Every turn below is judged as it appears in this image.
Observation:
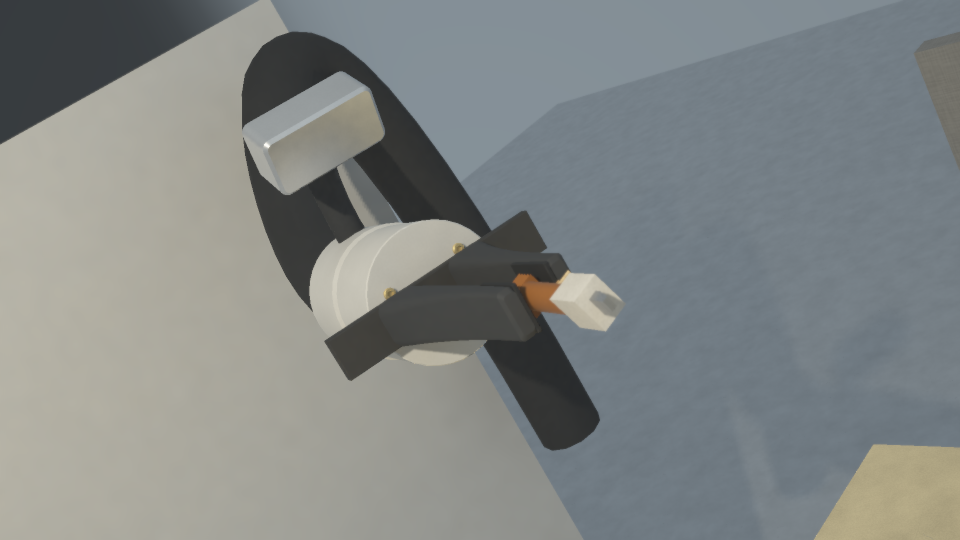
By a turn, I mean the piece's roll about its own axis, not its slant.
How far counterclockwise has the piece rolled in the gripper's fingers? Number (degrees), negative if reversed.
18
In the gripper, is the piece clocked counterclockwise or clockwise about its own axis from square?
counterclockwise
